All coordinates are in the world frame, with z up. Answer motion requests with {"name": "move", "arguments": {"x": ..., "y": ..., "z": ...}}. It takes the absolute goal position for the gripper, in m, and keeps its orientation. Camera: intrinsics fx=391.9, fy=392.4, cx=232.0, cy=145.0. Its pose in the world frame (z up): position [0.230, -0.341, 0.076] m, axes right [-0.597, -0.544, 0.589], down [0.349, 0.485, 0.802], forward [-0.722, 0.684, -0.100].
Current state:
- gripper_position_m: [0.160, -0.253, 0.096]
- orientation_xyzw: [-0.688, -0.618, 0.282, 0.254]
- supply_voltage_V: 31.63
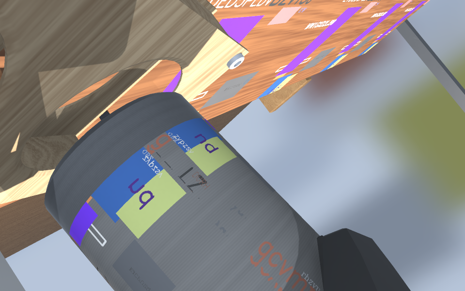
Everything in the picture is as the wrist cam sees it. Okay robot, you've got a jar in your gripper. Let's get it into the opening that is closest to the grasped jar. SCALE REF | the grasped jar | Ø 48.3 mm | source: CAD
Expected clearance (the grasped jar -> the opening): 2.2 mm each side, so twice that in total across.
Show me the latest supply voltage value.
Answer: 31.63 V
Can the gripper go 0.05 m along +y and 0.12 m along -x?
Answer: {"name": "move", "arguments": {"x": 0.040, "y": -0.203, "z": 0.096}}
